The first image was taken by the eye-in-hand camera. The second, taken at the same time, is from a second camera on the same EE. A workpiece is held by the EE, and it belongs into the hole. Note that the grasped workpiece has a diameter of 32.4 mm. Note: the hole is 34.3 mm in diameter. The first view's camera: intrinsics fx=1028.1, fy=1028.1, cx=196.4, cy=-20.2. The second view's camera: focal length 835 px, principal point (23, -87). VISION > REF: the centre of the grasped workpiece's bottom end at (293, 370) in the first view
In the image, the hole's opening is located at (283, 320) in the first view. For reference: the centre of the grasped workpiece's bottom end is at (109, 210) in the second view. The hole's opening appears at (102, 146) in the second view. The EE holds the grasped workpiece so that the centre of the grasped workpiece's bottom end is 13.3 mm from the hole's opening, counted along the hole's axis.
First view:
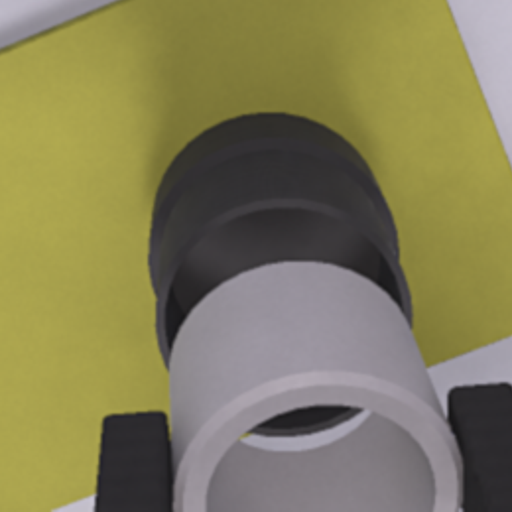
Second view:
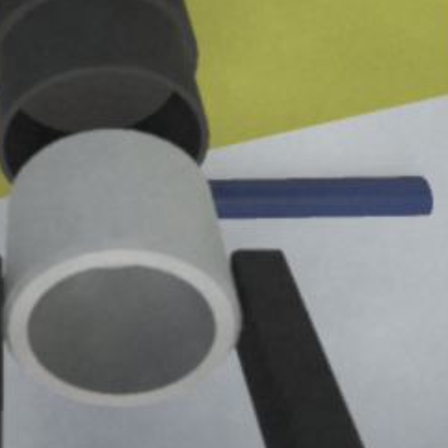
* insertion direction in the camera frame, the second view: [-0.02, -0.52, 0.85]
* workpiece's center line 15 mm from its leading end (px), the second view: (116, 288)
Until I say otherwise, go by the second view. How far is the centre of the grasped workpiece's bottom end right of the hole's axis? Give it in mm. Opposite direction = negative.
0
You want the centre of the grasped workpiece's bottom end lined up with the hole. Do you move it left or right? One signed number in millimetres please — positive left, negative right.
0
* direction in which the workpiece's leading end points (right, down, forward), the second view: [0.02, -0.42, 0.91]
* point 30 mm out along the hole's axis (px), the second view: (122, 307)
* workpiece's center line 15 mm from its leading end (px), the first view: (310, 454)
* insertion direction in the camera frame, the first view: [0.00, -0.17, 0.98]
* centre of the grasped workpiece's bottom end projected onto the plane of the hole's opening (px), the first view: (284, 319)
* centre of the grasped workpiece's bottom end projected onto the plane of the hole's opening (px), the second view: (101, 146)
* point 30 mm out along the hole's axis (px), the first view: (305, 451)
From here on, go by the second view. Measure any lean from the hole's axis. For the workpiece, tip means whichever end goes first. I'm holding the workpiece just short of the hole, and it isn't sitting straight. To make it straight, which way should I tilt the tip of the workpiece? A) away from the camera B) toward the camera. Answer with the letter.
B
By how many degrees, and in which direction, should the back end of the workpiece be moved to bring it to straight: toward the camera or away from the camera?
7.0°, away from the camera
